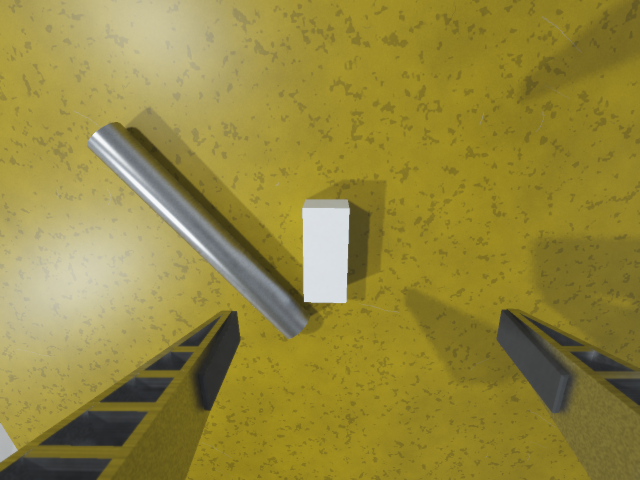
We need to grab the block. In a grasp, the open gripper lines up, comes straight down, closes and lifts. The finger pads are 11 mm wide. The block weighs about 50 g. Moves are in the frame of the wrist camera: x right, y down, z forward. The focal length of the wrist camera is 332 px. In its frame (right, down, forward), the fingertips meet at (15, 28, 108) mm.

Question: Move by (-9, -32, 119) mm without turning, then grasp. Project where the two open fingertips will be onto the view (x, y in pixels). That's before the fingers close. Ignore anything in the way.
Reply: (268, 234) and (390, 232)

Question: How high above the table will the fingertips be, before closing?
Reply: 19 mm

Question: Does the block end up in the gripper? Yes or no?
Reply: Yes
